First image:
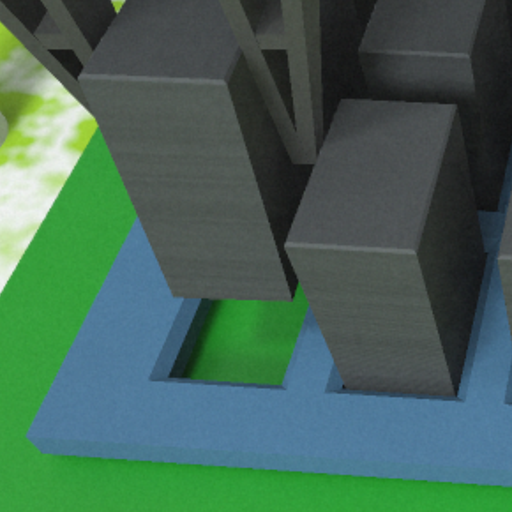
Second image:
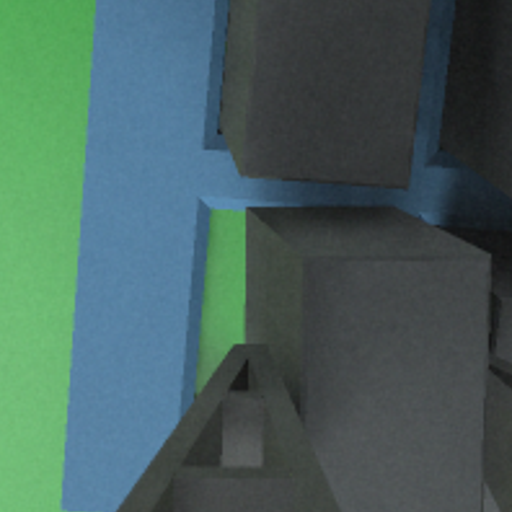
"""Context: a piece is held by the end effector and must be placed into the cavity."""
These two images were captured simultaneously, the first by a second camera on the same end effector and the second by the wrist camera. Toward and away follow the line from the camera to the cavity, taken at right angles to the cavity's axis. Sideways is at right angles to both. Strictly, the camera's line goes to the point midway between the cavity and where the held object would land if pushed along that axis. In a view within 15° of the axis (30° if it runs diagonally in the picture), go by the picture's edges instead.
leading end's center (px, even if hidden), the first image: (257, 233)
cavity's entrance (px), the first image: (249, 300)
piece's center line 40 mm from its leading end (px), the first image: (195, 39)
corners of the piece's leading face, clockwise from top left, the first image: (228, 173), (328, 177), (291, 301), (177, 297)
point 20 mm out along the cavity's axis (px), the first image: (213, 228)
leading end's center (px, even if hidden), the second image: (316, 322)
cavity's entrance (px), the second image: (272, 327)
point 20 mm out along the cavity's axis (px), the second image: (287, 369)
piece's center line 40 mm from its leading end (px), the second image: (384, 396)
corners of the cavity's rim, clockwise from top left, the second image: (211, 211), (356, 222), (332, 439), (192, 428)
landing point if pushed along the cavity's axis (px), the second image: (305, 296)
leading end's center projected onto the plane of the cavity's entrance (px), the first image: (279, 281)
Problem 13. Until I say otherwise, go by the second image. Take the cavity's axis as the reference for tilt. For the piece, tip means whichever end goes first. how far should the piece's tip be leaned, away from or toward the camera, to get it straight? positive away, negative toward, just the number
-3°
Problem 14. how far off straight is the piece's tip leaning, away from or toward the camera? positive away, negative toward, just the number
+3°
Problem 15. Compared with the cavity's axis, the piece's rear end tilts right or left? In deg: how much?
right, 5°
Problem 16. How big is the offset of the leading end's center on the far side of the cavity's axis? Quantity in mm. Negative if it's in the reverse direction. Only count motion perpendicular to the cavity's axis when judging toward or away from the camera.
-2.4
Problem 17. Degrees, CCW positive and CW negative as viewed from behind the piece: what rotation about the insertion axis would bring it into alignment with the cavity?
-4°
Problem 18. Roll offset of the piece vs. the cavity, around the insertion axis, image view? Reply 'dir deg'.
ccw 4
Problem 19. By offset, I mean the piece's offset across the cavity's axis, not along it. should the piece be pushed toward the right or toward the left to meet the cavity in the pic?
toward the left
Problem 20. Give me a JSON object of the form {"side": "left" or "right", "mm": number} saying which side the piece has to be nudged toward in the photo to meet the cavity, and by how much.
{"side": "left", "mm": 5.8}
